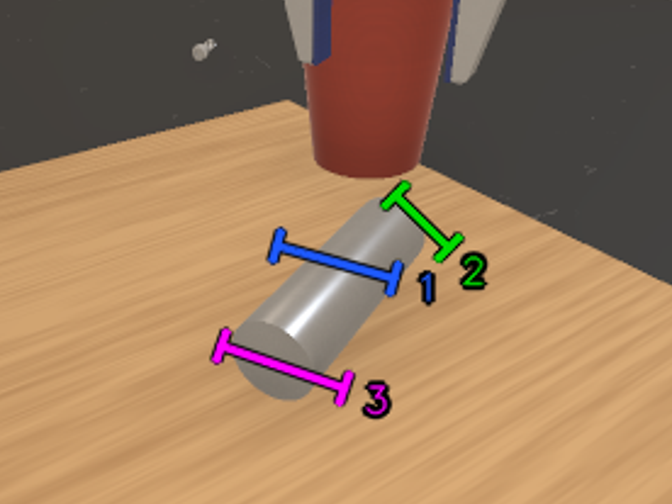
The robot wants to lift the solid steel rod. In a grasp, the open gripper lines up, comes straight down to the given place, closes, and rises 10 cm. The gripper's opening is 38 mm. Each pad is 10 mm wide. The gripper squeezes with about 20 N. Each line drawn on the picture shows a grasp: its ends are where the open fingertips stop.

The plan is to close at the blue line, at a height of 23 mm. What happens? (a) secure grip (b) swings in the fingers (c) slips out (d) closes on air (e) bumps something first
c
